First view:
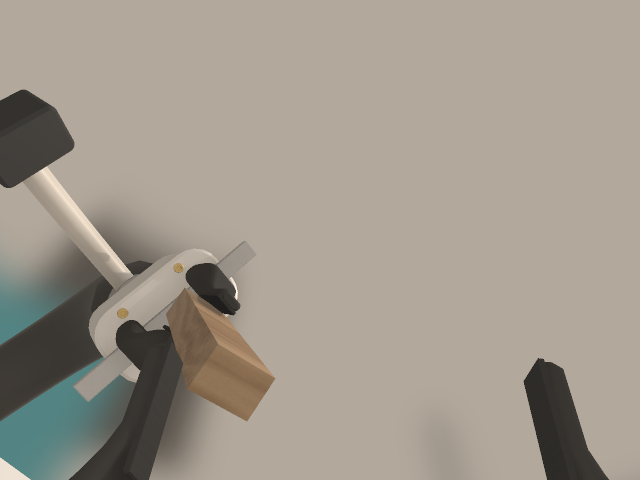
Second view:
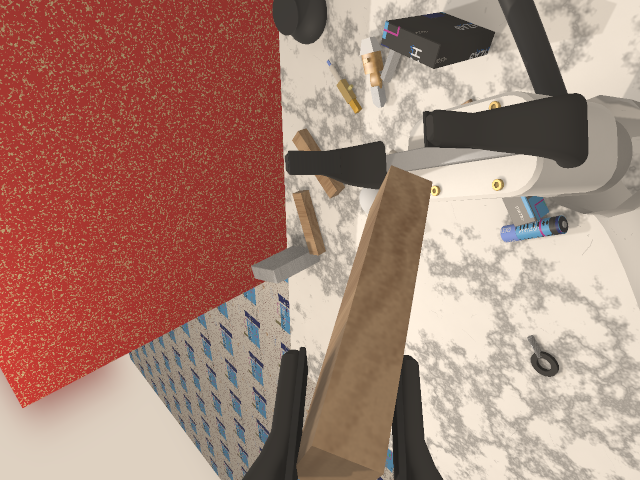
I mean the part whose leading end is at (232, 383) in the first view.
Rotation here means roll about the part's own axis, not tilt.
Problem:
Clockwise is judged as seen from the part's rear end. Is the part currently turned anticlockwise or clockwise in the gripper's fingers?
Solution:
Clockwise
